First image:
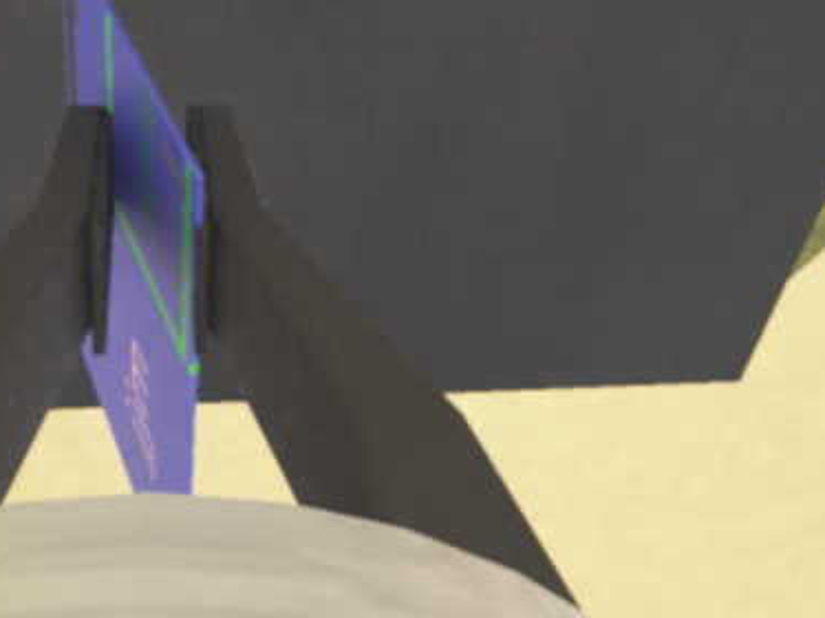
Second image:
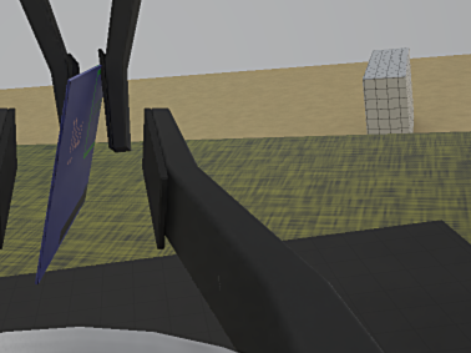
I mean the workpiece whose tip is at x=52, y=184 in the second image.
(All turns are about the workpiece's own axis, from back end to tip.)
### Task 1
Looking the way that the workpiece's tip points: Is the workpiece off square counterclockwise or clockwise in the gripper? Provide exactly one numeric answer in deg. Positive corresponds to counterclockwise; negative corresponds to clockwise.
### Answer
+18
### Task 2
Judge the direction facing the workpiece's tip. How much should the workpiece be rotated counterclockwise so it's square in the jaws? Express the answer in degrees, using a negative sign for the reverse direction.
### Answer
+18
